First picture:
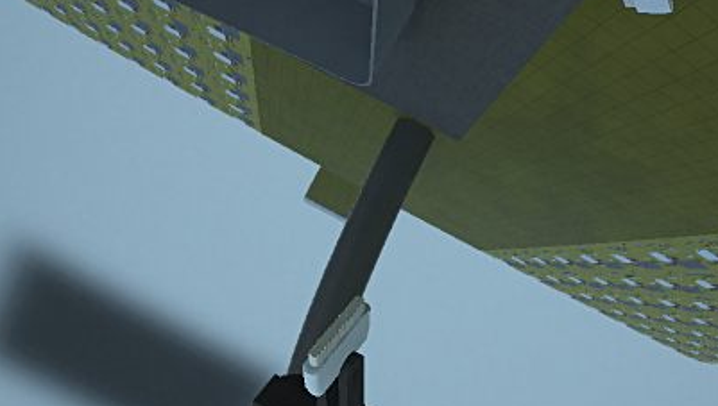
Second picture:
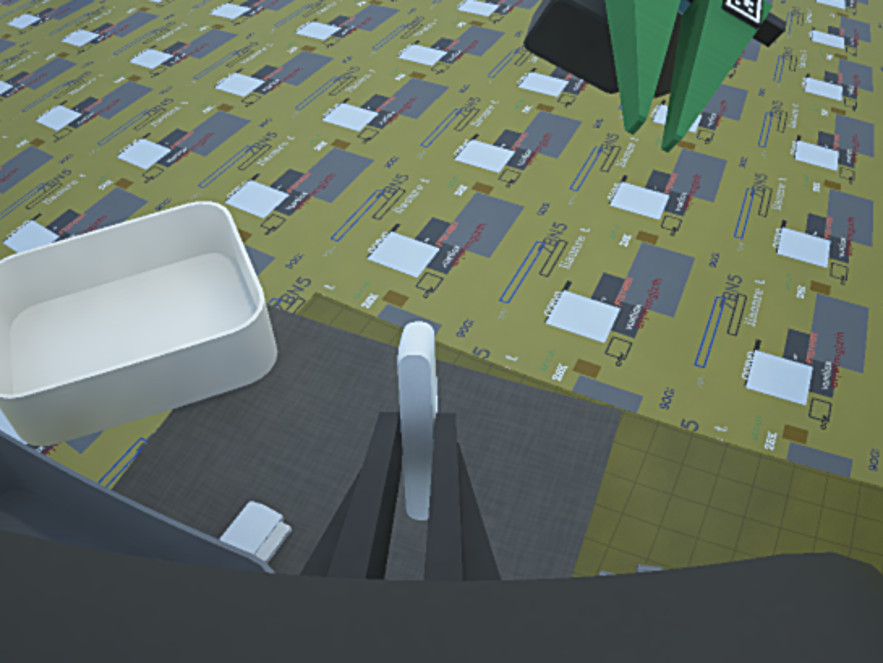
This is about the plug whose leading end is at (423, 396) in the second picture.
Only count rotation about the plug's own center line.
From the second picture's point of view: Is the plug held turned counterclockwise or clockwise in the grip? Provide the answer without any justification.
Counterclockwise
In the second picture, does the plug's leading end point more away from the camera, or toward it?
Away
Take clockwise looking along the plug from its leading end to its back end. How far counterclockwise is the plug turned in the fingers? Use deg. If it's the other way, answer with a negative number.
-2
